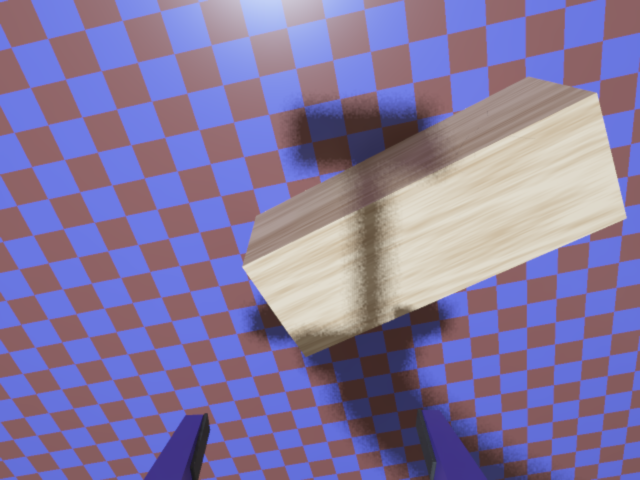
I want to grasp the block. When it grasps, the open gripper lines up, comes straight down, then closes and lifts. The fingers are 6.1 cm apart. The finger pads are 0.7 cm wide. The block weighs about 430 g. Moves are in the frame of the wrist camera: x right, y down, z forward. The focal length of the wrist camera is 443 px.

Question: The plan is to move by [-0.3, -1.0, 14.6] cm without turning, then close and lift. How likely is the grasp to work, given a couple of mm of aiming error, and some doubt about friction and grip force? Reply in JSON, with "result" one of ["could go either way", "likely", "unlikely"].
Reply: {"result": "unlikely"}

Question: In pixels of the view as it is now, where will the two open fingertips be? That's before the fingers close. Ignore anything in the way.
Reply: [263, 308] and [360, 307]

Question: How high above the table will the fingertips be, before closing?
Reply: 2.4 cm

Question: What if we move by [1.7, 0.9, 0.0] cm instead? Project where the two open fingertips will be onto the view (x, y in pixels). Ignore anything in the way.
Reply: [268, 450] and [474, 446]

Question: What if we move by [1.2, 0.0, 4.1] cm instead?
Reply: [268, 377] and [425, 374]
